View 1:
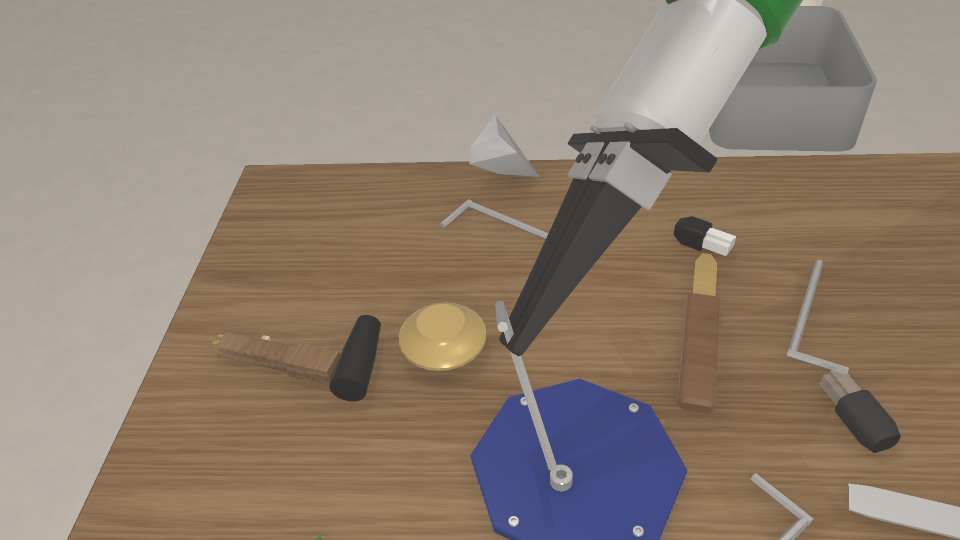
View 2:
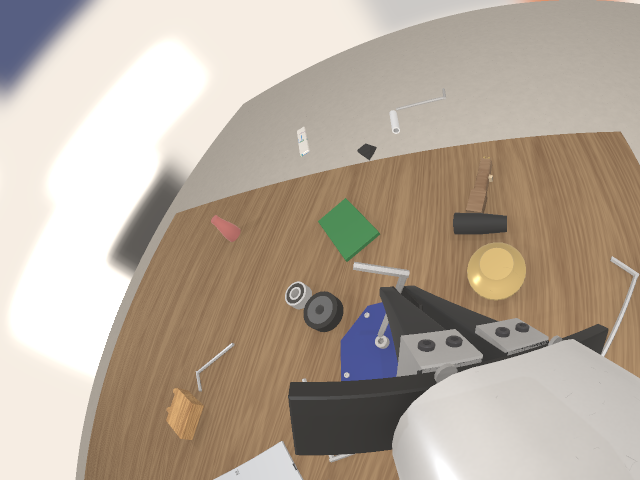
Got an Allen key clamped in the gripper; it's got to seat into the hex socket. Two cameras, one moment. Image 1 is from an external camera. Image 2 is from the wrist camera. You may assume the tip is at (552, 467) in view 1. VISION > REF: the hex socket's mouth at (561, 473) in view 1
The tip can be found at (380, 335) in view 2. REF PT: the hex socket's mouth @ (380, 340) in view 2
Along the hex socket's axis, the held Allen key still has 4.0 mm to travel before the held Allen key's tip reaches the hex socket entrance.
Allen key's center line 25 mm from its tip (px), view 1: (536, 416)
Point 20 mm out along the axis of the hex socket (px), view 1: (562, 447)
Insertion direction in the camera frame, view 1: [0.05, 0.73, 0.69]
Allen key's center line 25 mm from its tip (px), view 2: (386, 319)
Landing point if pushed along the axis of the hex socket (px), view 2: (382, 336)
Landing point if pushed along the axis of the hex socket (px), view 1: (552, 473)

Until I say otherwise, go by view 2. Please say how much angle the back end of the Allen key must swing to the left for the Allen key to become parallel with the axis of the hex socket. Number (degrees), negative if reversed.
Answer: 31

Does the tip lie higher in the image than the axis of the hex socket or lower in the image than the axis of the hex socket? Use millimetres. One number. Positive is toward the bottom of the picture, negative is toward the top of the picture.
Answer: -3.3

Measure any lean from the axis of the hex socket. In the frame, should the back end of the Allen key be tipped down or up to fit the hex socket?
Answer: down

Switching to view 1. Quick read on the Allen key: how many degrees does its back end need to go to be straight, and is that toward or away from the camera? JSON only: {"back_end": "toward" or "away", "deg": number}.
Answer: {"back_end": "toward", "deg": 27}

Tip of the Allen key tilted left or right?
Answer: Right

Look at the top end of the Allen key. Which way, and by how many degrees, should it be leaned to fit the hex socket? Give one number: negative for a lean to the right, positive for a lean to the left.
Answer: -18°
